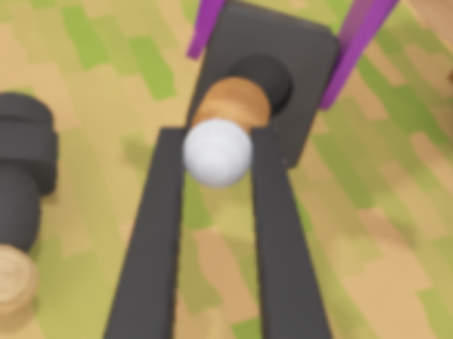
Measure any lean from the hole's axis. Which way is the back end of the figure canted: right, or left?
It's canted left.
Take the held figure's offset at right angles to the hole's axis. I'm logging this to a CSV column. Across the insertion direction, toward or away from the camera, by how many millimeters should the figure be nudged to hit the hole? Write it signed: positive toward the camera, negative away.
1.5
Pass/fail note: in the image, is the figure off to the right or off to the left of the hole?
Off to the left
